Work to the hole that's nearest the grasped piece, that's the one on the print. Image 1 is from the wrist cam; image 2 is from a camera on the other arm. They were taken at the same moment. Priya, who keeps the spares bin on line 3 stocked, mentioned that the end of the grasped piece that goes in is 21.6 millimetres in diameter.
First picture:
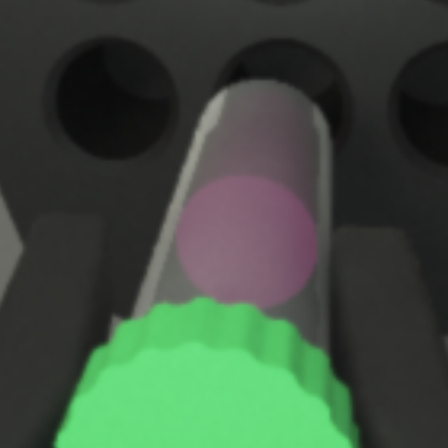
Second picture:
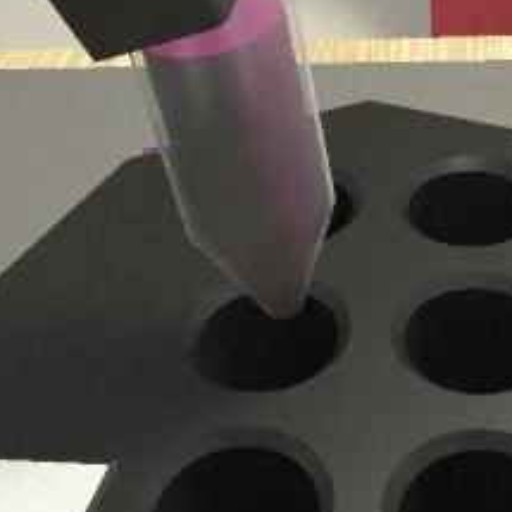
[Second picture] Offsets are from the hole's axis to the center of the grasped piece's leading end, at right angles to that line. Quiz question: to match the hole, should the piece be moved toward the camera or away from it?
Toward it

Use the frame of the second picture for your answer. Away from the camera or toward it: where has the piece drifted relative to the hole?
Away from it

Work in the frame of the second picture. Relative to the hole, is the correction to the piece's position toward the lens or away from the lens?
Toward the lens

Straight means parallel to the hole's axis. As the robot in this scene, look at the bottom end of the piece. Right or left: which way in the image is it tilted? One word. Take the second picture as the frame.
right

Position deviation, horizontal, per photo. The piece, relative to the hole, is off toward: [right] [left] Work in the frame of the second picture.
Right

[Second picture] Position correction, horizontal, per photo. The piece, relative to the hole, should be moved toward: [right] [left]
Left

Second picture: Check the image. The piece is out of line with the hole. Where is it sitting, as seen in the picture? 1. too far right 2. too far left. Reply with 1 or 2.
1
